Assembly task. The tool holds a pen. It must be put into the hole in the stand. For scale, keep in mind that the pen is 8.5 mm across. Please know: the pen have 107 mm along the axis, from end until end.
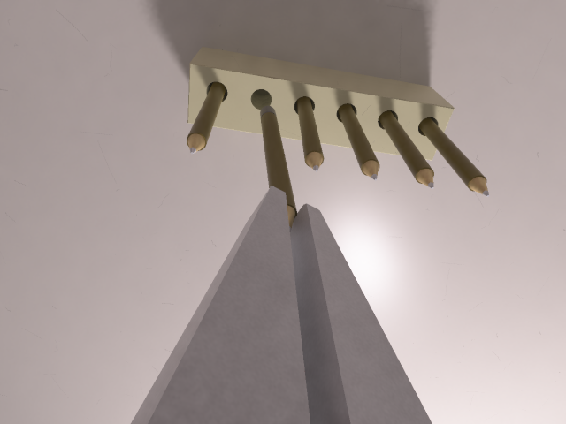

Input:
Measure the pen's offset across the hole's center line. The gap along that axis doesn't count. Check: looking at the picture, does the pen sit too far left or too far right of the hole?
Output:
Too far right
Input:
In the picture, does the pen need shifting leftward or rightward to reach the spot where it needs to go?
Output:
It needs shifting leftward.
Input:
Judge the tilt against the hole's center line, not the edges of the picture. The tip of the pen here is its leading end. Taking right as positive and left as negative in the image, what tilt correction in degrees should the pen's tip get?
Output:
4°
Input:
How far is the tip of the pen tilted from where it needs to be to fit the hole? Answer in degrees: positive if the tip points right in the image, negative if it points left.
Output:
-4°
